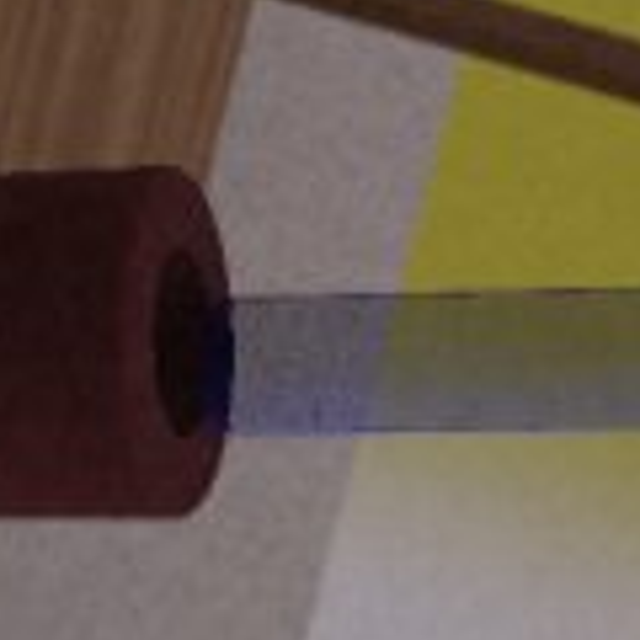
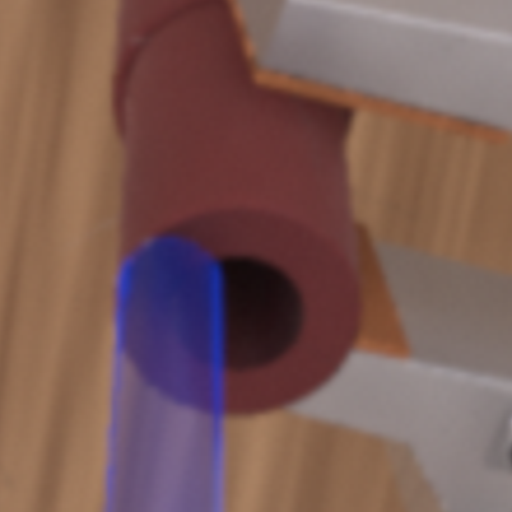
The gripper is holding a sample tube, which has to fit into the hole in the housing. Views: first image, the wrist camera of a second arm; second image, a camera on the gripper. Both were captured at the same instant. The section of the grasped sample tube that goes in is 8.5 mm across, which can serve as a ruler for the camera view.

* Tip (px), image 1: [219, 366]
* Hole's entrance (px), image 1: [183, 342]
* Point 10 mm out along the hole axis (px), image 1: [348, 338]
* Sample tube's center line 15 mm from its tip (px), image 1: [459, 361]
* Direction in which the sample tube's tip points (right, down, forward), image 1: [-0.98, 0.02, 0.18]
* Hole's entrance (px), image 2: [237, 314]
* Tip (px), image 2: [170, 278]
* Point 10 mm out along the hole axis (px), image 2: [239, 376]
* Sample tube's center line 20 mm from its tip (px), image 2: [166, 406]
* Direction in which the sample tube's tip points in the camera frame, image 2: [0.01, -0.57, 0.82]
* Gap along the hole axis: 0.2 mm
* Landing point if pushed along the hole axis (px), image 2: [170, 277]
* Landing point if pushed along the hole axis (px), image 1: [217, 366]

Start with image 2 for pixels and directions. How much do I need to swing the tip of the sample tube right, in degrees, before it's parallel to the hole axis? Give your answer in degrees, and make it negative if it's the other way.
0

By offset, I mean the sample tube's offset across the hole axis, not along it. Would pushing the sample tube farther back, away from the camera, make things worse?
No

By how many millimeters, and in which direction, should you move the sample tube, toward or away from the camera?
3.6 mm away from the camera

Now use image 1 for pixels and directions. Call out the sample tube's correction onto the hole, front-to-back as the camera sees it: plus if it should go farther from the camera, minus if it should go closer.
-6.5 mm

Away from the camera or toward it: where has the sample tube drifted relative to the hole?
Away from it
